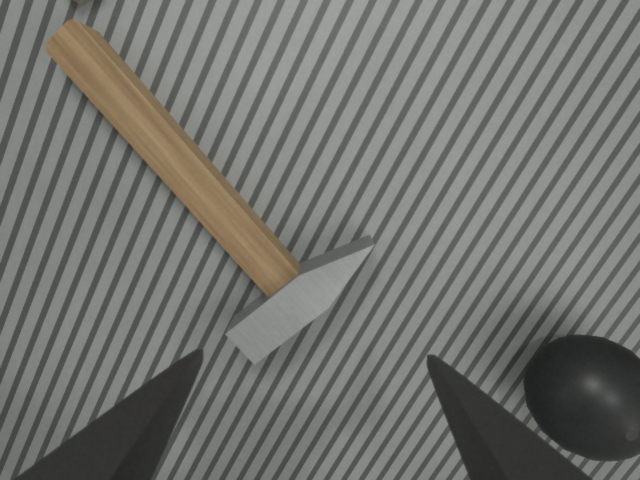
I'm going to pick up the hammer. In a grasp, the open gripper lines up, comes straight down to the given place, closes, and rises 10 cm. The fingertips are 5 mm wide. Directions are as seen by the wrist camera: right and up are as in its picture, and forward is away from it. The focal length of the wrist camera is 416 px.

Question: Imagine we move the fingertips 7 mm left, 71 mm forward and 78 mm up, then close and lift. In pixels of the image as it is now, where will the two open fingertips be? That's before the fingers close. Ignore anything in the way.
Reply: (225, 187) and (383, 191)

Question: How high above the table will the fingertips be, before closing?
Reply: 9 mm

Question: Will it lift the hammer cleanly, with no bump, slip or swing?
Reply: No.

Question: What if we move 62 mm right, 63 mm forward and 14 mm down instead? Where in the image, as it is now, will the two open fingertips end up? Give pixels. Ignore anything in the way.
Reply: (345, 348) and (509, 352)

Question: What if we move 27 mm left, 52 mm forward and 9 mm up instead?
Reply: (180, 311) and (351, 315)
